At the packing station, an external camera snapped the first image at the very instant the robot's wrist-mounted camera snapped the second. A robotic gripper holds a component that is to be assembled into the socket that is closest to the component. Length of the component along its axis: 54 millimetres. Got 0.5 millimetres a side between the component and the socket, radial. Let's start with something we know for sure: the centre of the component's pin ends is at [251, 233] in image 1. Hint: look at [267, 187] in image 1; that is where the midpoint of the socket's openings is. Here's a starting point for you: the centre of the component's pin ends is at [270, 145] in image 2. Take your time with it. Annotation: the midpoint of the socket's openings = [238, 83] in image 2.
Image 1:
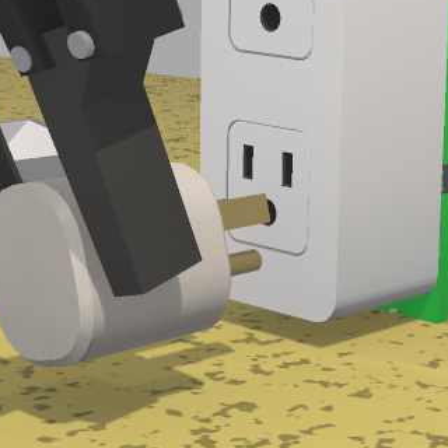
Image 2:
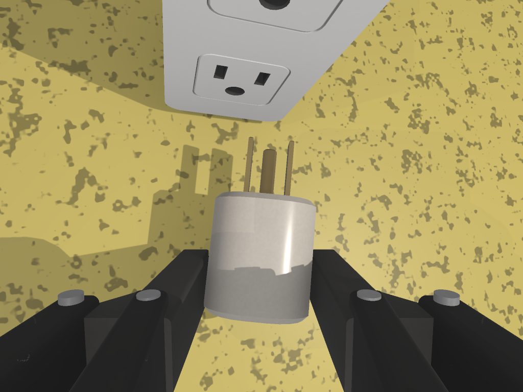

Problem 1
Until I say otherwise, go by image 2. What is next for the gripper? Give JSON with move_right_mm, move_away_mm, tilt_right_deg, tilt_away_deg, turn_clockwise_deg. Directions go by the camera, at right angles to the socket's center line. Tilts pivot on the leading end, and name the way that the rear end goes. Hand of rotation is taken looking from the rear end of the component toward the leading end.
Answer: {"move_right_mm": -11.4, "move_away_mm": -9.0, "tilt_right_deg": 3, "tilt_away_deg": -1, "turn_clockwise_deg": 14}
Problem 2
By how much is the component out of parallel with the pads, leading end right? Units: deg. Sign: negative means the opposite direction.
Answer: 5
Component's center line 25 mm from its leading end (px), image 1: [156, 252]
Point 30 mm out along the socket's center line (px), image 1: [163, 203]
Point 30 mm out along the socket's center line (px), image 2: [233, 176]
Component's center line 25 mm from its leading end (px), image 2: [263, 220]
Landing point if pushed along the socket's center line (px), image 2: [272, 97]
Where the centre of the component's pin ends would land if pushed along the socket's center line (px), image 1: [307, 222]
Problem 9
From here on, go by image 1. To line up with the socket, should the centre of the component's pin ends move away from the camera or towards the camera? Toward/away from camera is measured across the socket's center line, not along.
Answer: Away
